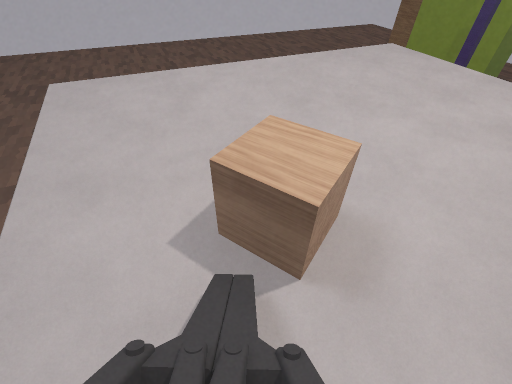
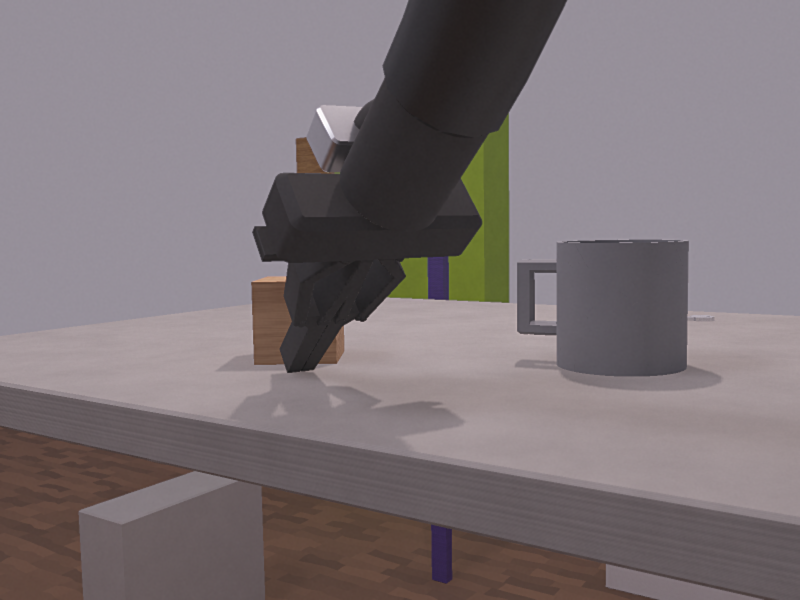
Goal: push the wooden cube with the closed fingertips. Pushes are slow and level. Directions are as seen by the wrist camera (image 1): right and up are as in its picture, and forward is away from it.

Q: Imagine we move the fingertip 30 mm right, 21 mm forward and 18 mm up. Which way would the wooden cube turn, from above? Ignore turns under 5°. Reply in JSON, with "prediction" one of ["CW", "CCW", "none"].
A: {"prediction": "CCW"}

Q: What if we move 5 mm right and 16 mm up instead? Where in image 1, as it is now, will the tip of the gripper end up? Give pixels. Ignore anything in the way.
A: (242, 261)

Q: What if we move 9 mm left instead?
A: (216, 293)
